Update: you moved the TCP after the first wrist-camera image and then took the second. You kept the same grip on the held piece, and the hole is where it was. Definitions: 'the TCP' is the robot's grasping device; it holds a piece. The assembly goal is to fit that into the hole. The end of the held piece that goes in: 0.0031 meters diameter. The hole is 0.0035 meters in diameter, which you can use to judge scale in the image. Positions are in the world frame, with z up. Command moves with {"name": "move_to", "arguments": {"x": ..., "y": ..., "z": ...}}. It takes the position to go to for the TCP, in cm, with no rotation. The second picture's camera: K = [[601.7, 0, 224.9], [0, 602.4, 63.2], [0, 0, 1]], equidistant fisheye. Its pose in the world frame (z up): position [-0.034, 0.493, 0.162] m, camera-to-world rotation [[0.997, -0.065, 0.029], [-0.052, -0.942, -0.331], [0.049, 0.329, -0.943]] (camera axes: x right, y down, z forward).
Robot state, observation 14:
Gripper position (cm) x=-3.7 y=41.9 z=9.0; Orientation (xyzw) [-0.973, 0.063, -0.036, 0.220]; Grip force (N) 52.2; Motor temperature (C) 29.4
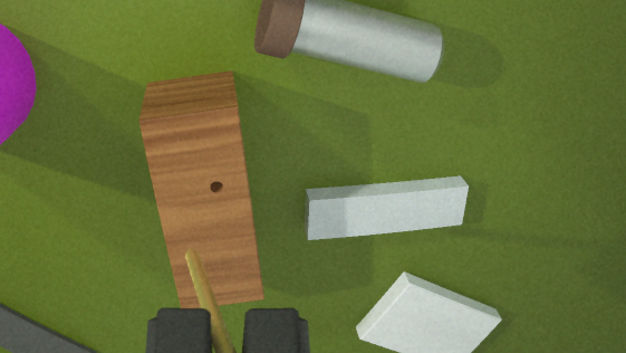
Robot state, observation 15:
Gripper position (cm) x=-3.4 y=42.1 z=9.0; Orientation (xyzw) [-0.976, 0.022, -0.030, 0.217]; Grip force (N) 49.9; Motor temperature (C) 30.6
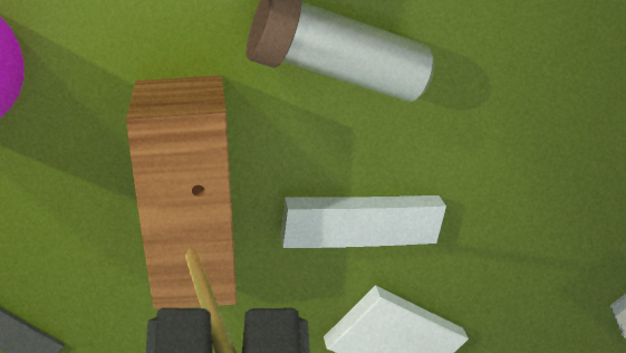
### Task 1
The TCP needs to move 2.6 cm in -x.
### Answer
{"name": "move_to", "arguments": {"x": -6.0, "y": 42.1, "z": 9.0}}

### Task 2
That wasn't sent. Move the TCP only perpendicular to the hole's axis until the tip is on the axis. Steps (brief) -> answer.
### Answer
Now at x=-3.4 y=42.1 z=9.0
Move by x=0.2 y=0.1 z=0.0
x: -3.4 + 0.2 = -3.2
y: 42.1 + 0.1 = 42.2
z: 9.0 + 0.0 = 9.0
So: {"name": "move_to", "arguments": {"x": -3.2, "y": 42.2, "z": 9.0}}

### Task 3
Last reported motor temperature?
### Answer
30.6 C

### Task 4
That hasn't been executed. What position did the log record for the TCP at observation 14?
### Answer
x=-3.7 y=41.9 z=9.0
